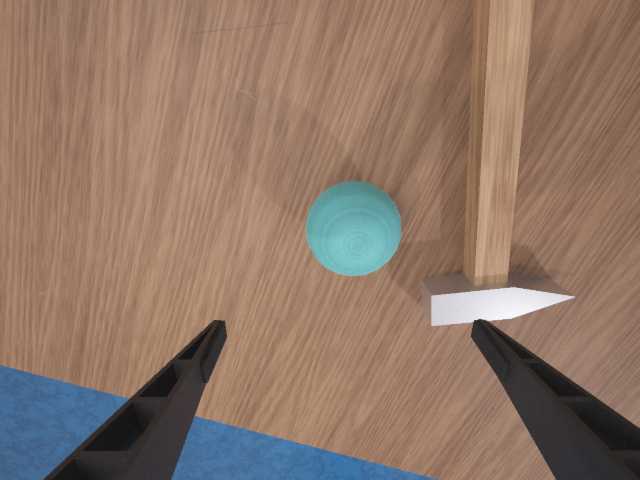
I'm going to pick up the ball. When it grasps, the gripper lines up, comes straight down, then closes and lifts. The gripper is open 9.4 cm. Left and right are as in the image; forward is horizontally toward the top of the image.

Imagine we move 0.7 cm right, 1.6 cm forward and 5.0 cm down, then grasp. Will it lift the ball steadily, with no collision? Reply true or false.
false
